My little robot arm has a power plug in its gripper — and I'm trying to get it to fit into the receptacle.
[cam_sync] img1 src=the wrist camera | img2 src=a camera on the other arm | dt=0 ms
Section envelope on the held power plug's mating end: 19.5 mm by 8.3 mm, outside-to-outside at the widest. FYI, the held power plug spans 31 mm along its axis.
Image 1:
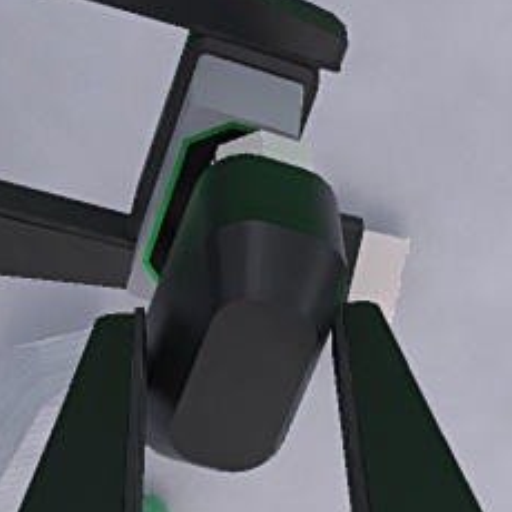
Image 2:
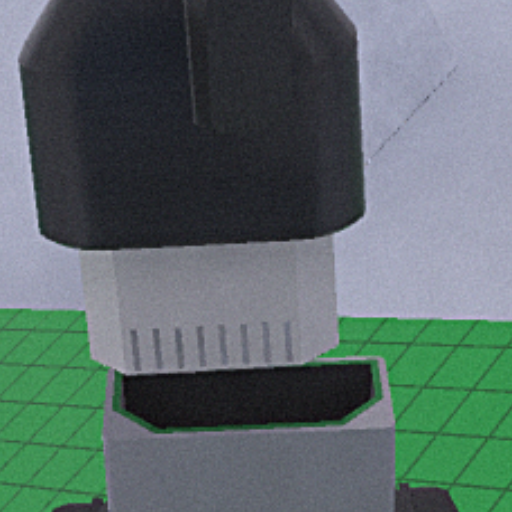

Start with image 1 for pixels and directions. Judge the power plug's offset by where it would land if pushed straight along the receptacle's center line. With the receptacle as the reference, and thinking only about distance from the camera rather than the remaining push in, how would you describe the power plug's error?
Closer to the camera than the target
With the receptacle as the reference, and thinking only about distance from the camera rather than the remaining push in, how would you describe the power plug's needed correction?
Further from the camera
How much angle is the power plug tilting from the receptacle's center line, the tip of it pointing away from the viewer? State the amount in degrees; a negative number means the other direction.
1.2
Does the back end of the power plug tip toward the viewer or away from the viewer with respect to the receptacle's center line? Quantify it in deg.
toward, 1.2°
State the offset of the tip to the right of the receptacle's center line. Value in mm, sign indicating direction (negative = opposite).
2.4
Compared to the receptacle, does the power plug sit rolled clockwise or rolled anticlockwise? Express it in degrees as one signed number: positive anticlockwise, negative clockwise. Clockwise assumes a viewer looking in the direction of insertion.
-1.9
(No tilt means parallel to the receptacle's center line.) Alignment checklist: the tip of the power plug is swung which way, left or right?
left
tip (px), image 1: (235, 217)
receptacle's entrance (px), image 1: (211, 216)
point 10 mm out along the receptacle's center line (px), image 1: (202, 264)
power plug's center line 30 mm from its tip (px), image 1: (242, 378)
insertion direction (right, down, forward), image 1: [-0.05, -0.42, 0.91]
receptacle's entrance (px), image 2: (248, 396)
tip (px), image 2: (216, 349)
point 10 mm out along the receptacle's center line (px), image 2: (244, 285)
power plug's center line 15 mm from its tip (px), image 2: (201, 172)
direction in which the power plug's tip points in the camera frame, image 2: [0.02, 0.91, 0.42]
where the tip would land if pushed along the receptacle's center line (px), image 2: (217, 384)
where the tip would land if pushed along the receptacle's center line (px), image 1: (237, 202)
